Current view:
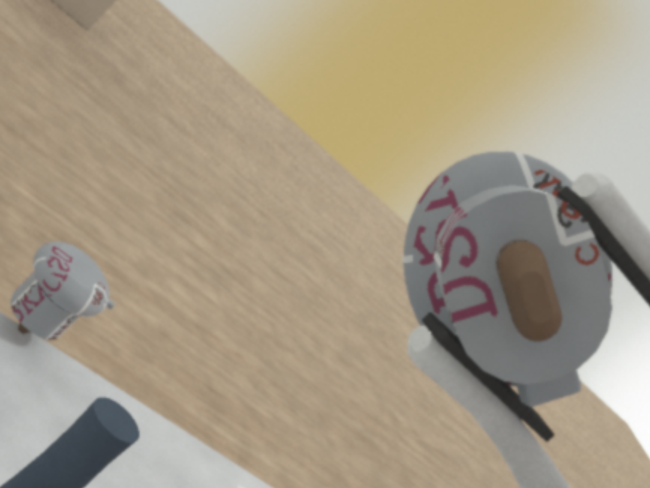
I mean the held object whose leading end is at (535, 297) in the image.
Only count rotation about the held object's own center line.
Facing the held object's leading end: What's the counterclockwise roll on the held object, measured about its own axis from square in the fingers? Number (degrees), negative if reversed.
-26

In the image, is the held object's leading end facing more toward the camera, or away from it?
toward

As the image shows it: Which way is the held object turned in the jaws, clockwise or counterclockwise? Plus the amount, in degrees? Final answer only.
26 deg clockwise

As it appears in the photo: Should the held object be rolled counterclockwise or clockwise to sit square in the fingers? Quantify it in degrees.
26 deg counterclockwise
